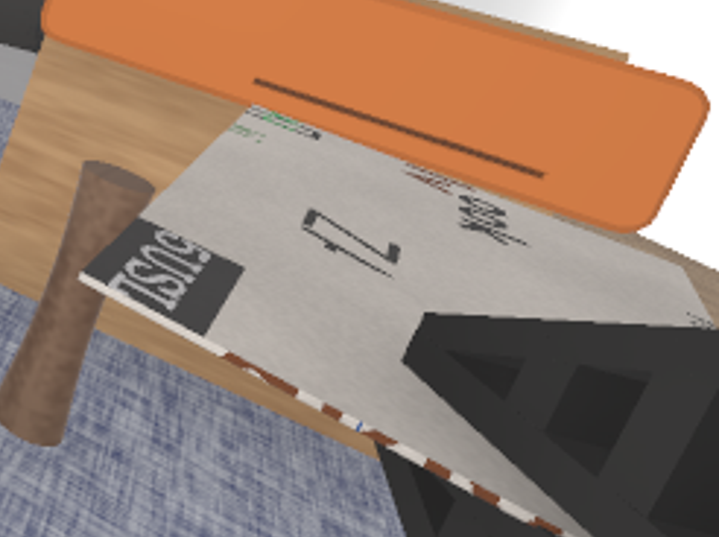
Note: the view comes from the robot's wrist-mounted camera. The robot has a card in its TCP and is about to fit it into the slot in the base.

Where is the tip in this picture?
(441, 178)

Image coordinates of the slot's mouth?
(391, 125)

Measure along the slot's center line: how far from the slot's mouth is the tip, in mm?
Can't tell exactly when looking along the axis: probably 45 to 70 mm. A side view would help.

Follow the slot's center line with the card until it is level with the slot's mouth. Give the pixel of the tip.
(366, 106)

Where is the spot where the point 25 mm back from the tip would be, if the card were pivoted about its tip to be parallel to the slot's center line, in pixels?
(491, 225)

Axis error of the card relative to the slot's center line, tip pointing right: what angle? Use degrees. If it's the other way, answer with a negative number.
+13

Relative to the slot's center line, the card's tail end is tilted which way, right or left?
left

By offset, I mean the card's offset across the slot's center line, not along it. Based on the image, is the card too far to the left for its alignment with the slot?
Yes

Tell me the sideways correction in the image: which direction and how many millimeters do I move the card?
Right, 5 mm

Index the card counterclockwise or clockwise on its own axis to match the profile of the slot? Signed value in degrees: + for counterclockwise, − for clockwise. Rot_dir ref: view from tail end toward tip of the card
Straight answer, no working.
0

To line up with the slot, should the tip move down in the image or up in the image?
down

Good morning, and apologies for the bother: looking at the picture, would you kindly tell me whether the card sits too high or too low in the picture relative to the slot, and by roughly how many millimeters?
Too high, by 4 mm

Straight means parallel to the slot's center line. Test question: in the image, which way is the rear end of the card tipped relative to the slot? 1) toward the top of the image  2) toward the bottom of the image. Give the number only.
2

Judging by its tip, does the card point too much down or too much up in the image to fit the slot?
up
